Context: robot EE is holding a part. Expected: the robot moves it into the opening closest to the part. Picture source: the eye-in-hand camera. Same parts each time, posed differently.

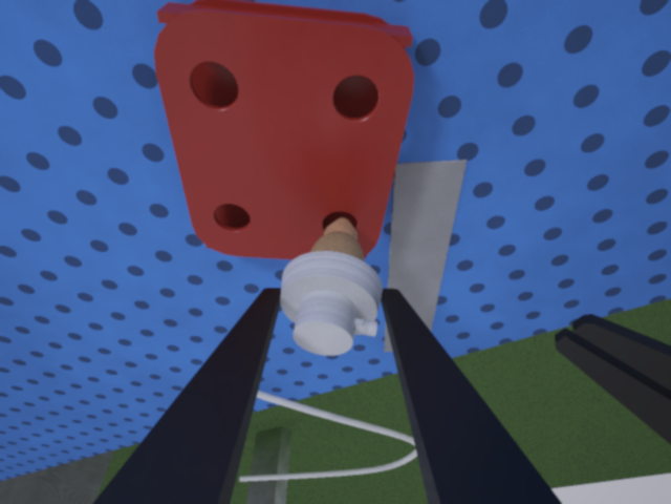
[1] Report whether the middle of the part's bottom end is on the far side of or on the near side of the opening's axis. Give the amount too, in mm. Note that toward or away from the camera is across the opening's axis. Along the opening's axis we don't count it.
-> near side, 1.6 mm

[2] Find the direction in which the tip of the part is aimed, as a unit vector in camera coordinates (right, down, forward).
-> [0.13, -0.70, 0.70]

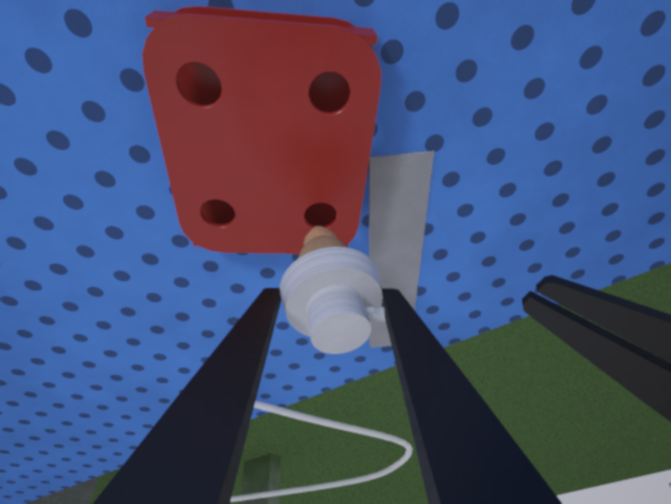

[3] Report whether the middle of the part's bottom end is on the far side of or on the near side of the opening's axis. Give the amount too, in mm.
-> near side, 0.4 mm

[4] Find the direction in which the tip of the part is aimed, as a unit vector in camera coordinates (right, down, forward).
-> [-0.16, -0.60, 0.78]

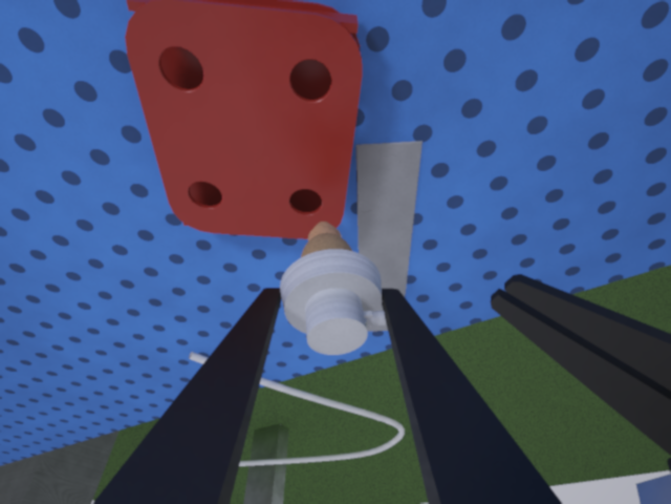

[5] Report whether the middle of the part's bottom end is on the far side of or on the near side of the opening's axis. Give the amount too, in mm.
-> near side, 1.0 mm

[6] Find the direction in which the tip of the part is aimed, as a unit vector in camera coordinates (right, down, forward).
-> [-0.10, -0.66, 0.74]

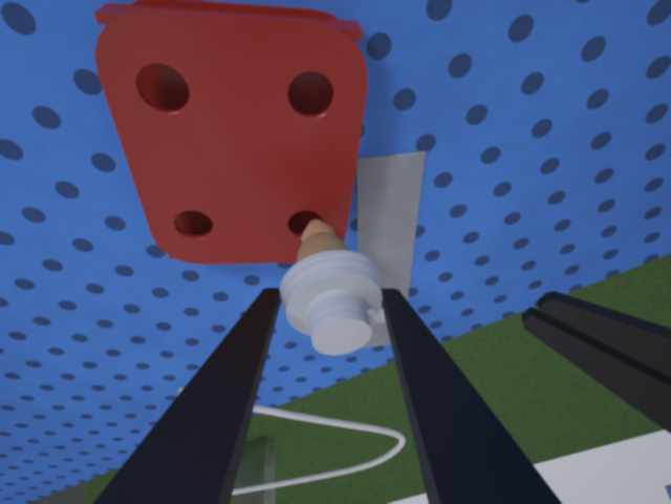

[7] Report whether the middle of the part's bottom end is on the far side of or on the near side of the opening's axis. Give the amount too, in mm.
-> far side, 0.5 mm

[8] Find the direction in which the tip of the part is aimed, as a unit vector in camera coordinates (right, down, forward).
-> [-0.19, -0.68, 0.71]

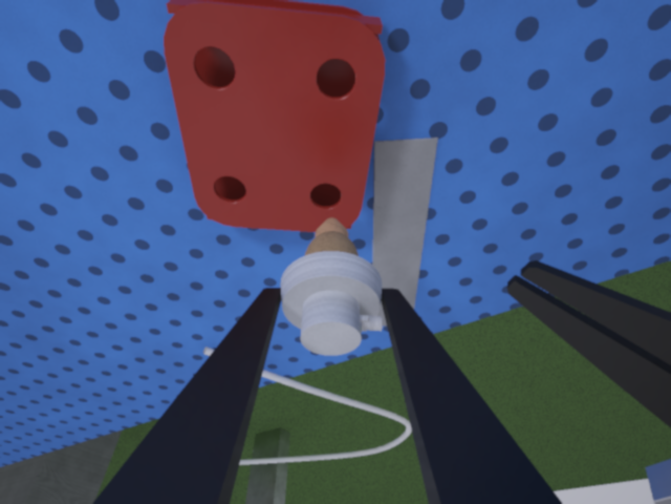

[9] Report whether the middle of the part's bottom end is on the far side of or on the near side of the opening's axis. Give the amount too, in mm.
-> near side, 4.8 mm

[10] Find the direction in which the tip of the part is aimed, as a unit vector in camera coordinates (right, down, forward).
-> [0.00, -0.70, 0.71]

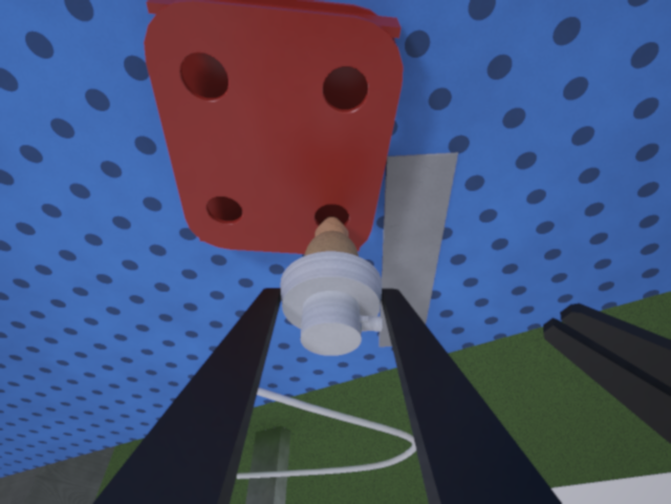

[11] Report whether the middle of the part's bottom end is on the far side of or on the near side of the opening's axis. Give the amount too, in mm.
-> 0.0 mm

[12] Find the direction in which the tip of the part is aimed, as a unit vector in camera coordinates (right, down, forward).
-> [0.00, -0.71, 0.71]

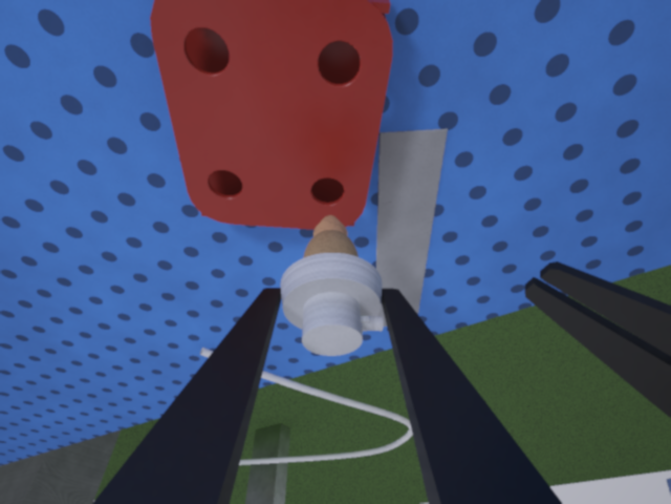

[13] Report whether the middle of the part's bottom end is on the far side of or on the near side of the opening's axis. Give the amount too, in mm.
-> far side, 2.0 mm

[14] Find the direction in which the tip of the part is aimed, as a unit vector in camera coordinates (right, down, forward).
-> [-0.02, -0.73, 0.68]
